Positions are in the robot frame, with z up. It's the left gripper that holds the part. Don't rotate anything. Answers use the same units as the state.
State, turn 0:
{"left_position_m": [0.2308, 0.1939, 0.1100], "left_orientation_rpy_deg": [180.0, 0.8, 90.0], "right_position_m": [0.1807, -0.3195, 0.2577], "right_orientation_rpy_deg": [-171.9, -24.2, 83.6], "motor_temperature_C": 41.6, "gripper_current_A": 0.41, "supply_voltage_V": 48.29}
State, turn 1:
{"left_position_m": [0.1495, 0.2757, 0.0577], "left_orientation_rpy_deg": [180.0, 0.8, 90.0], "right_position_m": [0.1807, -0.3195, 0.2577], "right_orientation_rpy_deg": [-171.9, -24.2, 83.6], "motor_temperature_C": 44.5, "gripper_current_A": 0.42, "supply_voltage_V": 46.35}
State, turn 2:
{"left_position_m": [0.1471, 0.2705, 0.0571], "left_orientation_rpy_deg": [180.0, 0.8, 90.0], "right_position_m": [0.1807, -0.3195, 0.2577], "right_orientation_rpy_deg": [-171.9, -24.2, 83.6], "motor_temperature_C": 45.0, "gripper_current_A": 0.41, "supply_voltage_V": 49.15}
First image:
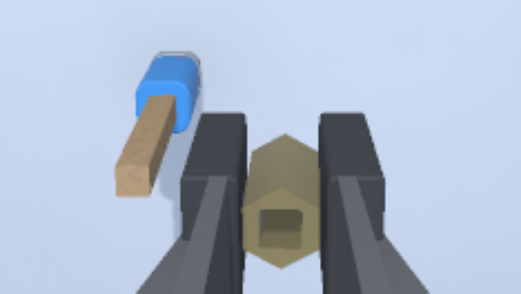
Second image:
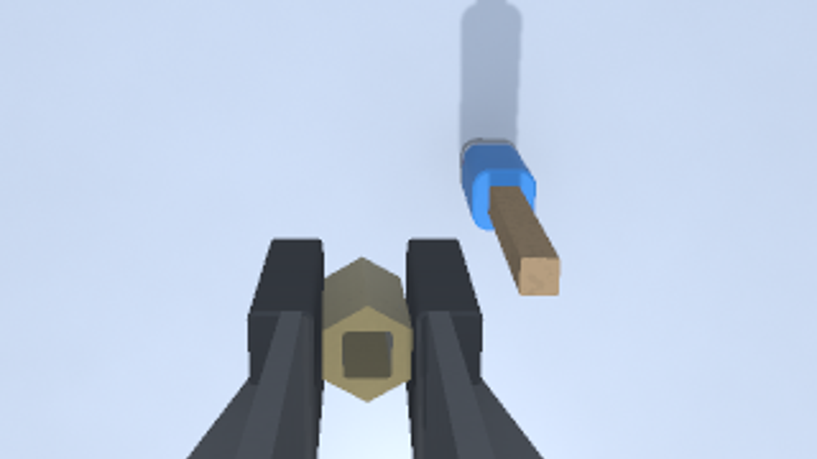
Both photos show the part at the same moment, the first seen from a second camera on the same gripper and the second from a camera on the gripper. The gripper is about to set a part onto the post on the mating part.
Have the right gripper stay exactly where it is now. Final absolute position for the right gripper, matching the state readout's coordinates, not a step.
[0.1807, -0.3195, 0.2577]
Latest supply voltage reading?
49.15 V
